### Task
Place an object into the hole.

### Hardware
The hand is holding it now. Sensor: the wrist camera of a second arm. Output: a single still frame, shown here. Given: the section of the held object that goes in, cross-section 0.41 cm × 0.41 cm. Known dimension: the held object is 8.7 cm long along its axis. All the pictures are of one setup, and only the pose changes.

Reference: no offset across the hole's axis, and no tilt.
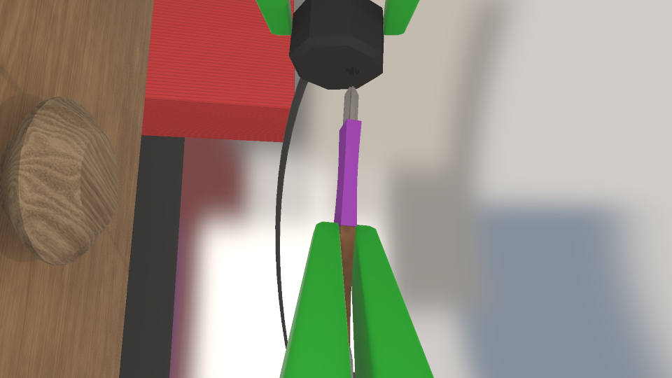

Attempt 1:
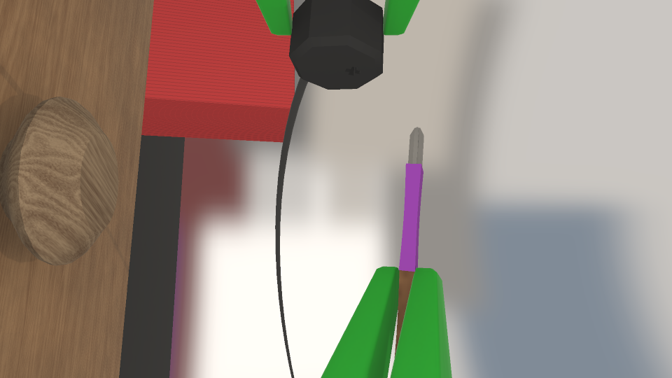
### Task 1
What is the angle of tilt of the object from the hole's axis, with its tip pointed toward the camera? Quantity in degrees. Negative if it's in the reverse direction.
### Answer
3
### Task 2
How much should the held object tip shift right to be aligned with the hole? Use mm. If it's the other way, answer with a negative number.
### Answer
-20
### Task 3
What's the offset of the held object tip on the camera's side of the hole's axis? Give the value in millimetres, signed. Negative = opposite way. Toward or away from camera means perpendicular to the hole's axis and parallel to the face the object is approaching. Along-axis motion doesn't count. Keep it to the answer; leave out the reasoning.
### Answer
-6
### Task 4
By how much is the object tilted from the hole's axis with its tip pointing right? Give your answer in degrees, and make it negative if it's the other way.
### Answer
3
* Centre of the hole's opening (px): (352, 71)
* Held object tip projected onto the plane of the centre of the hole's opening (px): (417, 80)
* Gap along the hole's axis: 16 mm

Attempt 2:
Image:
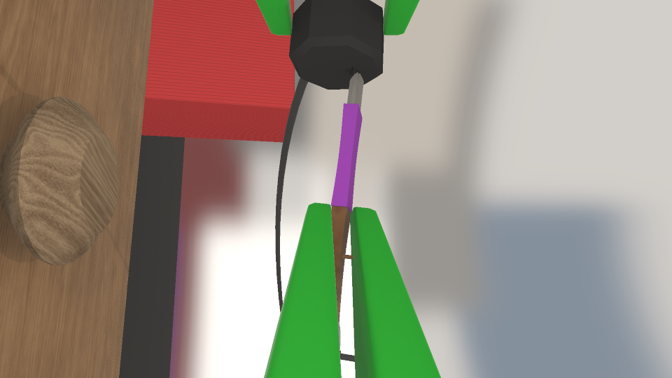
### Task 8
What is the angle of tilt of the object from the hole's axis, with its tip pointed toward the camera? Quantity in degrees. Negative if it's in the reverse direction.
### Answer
-1
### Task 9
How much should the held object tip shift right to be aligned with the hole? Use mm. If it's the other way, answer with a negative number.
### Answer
-1
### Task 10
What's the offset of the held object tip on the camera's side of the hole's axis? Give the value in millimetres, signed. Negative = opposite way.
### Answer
0
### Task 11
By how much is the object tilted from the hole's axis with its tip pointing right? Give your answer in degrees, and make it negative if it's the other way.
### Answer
3
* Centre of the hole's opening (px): (352, 71)
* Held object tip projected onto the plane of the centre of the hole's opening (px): (357, 72)
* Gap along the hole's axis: 1 mm

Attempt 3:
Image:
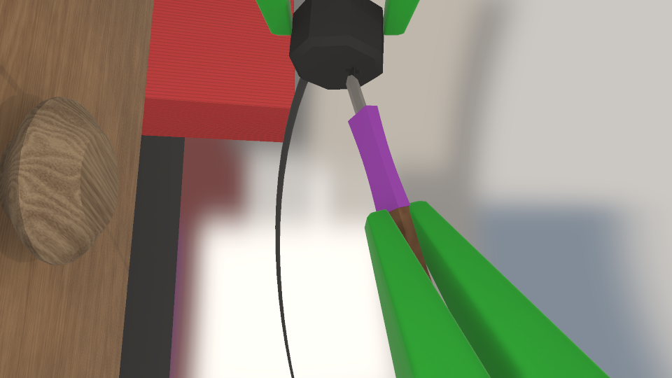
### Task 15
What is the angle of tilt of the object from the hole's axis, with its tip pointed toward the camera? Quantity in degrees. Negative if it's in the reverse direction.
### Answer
1
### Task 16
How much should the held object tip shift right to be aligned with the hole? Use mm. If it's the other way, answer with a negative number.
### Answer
1
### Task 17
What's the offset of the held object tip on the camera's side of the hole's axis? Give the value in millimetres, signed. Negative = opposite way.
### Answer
2
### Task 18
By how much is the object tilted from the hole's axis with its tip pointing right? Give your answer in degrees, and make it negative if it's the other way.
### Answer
-19
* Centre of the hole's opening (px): (352, 71)
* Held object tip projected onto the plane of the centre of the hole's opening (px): (350, 68)
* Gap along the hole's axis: 3 mm

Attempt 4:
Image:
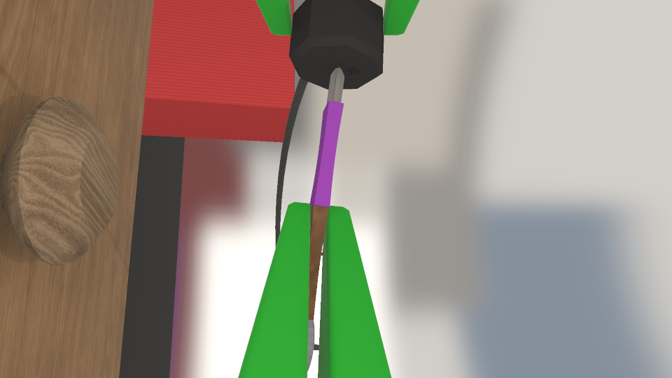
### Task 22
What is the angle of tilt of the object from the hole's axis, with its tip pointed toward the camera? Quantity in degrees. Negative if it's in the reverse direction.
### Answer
4
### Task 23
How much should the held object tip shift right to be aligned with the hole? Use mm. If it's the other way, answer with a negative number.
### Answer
4
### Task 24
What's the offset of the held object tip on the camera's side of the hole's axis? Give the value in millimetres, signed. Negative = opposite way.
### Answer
1
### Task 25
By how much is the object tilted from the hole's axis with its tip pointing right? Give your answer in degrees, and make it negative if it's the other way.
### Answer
4
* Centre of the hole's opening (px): (352, 71)
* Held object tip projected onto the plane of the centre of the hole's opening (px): (338, 68)
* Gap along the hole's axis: 0 mm

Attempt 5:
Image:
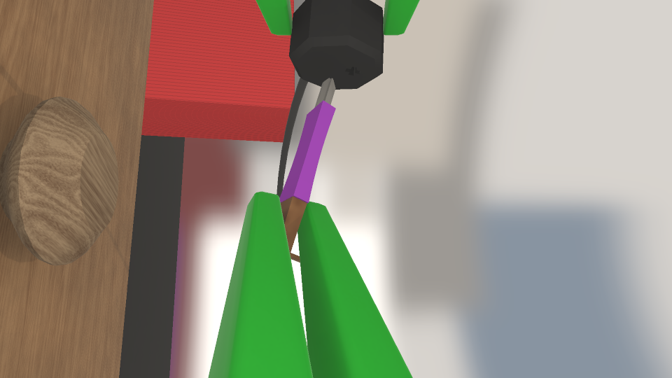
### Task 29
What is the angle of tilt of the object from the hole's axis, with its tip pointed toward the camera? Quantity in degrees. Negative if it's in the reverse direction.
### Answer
-13
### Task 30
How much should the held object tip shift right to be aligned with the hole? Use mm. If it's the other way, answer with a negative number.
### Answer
7
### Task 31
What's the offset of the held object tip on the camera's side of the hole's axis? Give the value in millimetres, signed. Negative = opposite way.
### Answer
0
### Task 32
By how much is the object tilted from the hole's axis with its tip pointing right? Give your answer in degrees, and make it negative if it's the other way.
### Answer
10
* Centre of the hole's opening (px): (352, 71)
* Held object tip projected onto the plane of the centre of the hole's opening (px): (331, 70)
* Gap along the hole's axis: 3 mm

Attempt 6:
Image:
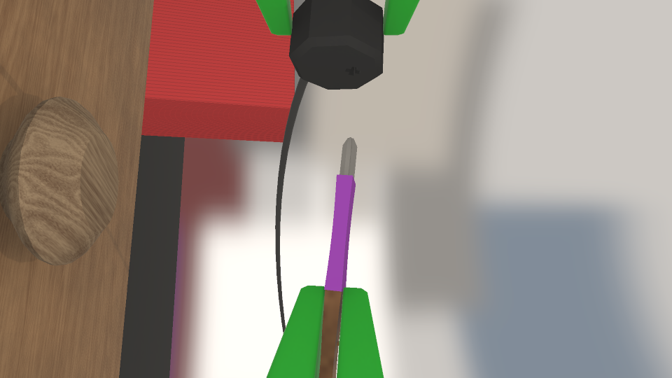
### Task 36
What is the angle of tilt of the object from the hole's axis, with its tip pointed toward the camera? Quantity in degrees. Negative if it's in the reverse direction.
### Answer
-1
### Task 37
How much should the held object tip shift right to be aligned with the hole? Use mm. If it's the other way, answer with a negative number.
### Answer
0
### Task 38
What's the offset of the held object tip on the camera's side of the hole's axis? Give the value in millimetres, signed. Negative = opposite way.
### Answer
1
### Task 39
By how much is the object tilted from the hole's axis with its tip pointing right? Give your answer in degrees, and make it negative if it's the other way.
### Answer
3
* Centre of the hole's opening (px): (352, 71)
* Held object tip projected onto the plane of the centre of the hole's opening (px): (354, 69)
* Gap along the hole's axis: 23 mm

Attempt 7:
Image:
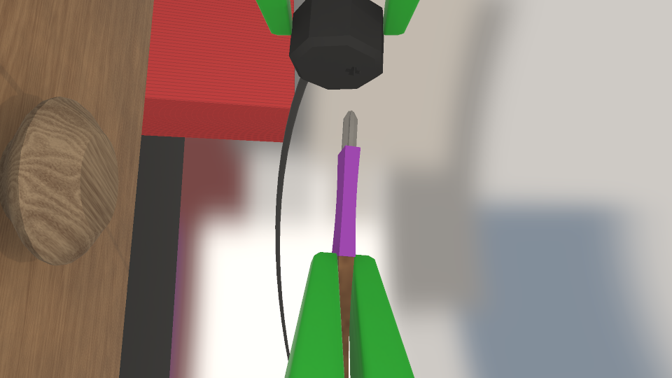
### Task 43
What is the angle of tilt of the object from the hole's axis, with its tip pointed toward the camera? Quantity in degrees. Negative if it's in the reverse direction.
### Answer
0
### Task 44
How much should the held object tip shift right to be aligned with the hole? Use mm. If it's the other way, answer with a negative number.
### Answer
0
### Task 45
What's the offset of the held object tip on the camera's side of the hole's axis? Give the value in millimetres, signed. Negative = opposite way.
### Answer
0
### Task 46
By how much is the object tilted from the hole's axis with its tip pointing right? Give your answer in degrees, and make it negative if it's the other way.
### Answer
0
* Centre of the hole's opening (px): (352, 71)
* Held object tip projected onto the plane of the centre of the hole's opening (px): (353, 70)
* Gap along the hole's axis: 14 mm
